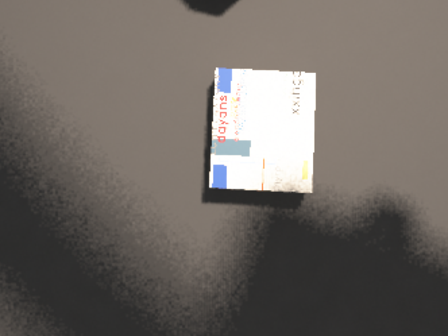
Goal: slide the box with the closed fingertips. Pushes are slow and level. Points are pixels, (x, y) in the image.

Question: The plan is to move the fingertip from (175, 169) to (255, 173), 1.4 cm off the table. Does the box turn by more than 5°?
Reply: Yes.
